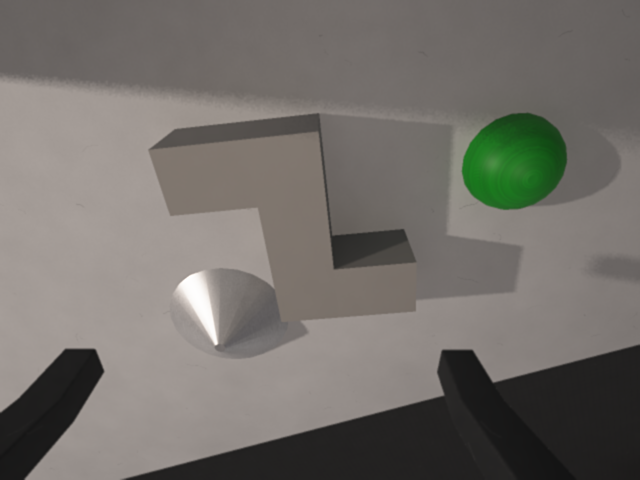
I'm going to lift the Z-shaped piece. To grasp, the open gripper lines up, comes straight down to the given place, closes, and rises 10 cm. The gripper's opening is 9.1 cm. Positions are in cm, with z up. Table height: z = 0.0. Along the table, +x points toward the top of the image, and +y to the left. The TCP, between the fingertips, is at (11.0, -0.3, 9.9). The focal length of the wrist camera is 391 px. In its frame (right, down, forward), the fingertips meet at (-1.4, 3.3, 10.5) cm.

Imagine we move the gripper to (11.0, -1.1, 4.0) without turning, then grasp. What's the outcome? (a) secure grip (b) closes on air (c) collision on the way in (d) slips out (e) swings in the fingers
b
